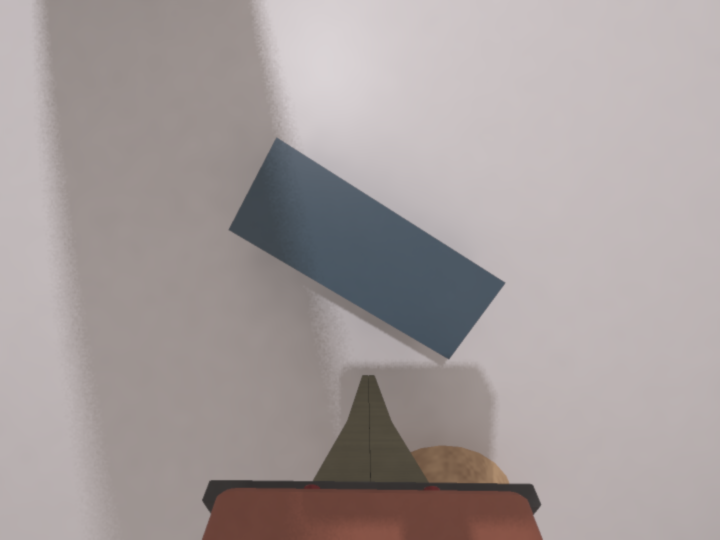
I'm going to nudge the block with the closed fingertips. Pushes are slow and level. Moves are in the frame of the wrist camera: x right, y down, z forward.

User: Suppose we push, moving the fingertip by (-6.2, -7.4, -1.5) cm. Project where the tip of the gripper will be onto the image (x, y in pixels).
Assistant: (213, 204)

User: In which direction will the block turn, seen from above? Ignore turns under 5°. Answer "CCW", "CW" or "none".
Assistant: none
